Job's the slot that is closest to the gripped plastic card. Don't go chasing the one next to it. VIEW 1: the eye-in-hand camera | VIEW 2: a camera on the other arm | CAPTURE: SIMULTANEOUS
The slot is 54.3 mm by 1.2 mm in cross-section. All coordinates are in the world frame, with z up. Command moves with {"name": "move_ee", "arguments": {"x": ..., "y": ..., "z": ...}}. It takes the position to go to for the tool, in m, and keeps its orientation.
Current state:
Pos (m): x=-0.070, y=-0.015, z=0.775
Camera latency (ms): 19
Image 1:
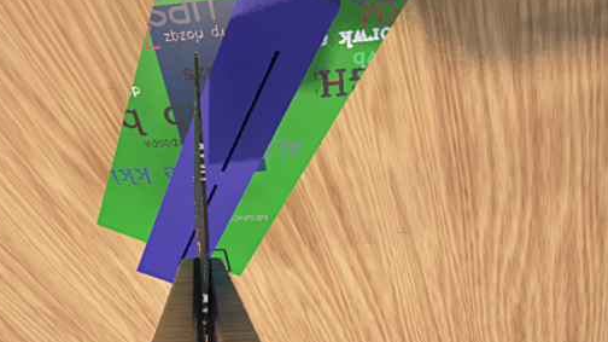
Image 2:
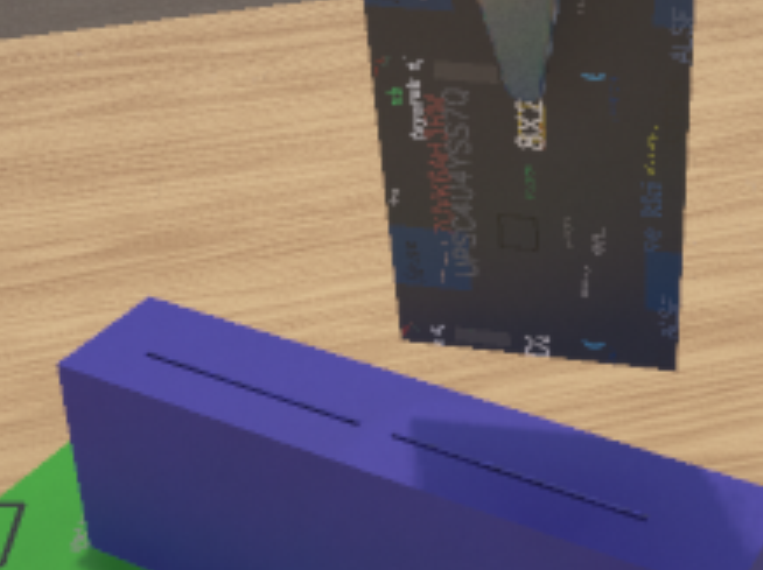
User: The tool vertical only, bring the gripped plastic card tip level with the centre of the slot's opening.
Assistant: {"name": "move_ee", "arguments": {"x": -0.070, "y": -0.015, "z": 0.759}}
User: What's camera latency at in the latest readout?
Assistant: 19 ms
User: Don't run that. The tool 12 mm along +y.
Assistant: {"name": "move_ee", "arguments": {"x": -0.070, "y": -0.003, "z": 0.775}}
